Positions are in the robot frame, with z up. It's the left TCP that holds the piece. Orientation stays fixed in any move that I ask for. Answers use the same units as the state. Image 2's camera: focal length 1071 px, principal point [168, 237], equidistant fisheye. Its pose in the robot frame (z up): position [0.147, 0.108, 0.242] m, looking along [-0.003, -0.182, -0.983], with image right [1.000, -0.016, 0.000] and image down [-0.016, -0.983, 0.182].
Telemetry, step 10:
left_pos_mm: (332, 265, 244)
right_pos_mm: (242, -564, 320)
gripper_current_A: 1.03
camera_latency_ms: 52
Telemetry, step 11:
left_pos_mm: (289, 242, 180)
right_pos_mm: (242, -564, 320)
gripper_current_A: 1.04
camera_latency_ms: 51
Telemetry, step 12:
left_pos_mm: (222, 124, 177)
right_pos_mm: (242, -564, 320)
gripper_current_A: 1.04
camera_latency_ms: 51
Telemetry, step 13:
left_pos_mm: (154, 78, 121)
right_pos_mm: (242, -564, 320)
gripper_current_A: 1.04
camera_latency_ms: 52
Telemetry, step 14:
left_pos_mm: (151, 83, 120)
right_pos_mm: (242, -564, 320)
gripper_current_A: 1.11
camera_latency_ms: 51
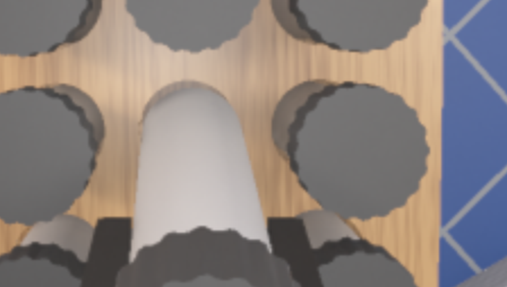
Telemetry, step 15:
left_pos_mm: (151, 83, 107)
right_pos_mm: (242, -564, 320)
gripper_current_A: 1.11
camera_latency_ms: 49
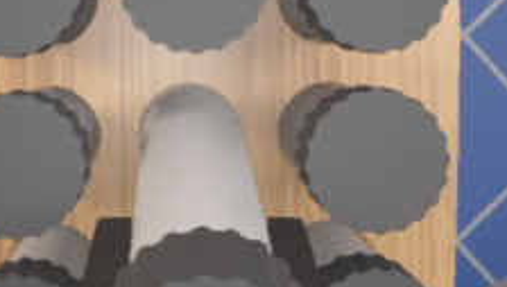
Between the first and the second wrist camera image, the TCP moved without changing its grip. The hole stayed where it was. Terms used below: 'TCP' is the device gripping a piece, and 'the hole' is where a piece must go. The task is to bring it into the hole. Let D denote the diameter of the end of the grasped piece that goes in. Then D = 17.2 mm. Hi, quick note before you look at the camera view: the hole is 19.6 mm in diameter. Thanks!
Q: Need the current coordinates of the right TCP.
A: (242, -564, 320)
